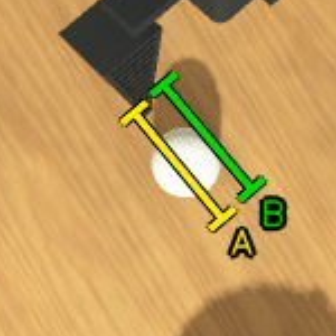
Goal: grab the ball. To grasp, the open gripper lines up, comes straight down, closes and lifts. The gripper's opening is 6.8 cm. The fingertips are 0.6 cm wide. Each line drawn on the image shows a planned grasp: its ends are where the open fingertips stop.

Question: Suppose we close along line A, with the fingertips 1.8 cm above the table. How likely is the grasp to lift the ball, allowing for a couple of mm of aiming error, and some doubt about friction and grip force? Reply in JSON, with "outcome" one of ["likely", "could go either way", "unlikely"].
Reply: {"outcome": "likely"}
